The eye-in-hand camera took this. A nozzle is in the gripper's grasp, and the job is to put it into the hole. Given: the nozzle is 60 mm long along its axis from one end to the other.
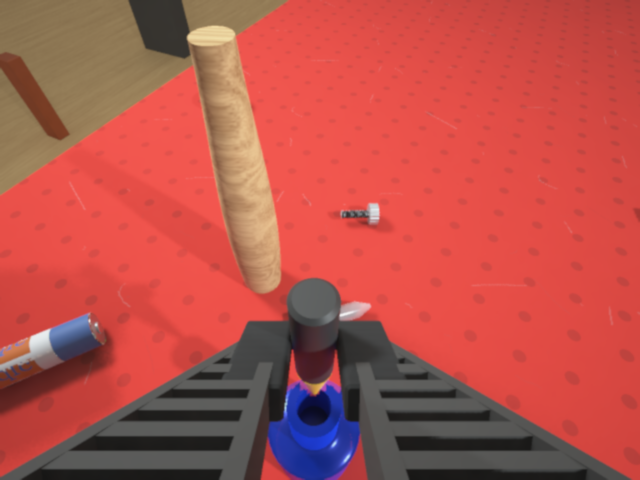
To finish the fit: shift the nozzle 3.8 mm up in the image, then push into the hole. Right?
No. That move goes the wrong way. Move the nozzle 3.8 mm down in the image. Then guide it straight in.
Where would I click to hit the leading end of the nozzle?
[314, 390]
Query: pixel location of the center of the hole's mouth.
[313, 406]
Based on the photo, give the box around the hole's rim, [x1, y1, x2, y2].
[295, 387, 331, 426]
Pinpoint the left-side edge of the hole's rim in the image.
[295, 406]
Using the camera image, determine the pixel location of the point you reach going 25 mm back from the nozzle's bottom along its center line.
[314, 363]
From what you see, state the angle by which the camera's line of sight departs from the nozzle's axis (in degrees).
15
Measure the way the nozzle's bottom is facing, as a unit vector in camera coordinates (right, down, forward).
[0.00, 0.62, 0.79]
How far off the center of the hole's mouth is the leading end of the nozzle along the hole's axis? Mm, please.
Unclear when looking along the axis: roughly 0 to 7 mm. A look from the side would help.
